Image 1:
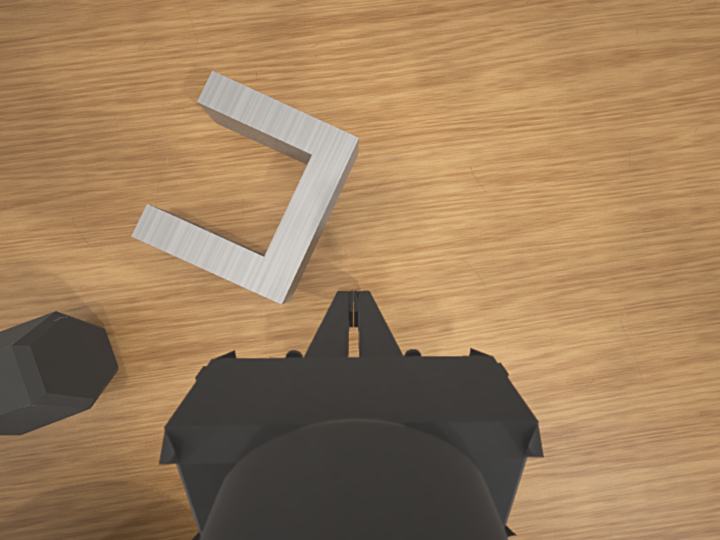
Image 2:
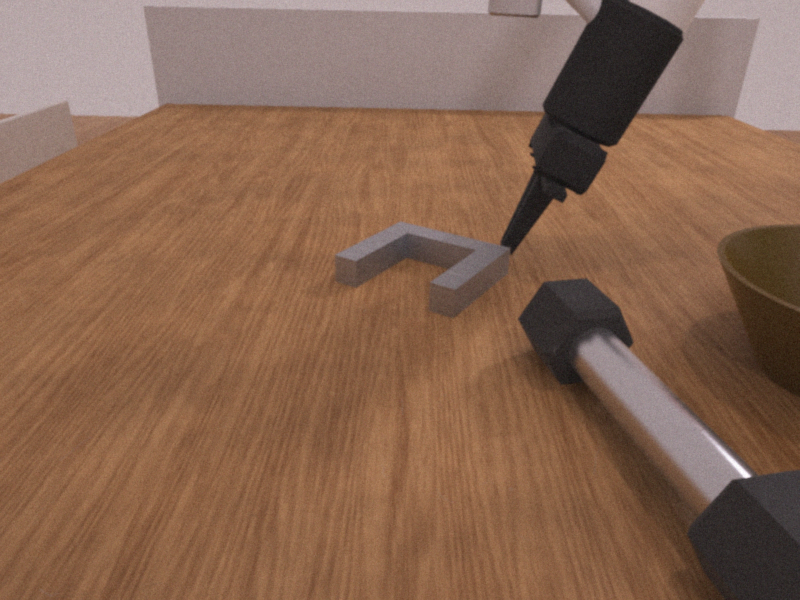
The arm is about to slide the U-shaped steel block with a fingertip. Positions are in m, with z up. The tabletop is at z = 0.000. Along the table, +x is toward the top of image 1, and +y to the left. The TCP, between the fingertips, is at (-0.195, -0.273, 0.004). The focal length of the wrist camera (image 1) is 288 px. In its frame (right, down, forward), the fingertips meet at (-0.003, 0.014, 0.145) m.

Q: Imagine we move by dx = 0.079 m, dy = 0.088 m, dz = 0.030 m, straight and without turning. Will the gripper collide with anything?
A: Yes.

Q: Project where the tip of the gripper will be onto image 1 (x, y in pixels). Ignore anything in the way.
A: (133, 106)

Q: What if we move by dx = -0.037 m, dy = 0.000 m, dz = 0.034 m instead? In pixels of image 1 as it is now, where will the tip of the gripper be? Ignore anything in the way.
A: (353, 400)

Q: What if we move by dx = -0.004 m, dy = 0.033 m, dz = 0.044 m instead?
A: (258, 318)

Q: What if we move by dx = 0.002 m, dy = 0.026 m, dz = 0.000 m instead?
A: (302, 293)

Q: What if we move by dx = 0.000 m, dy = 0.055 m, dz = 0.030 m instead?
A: (213, 303)
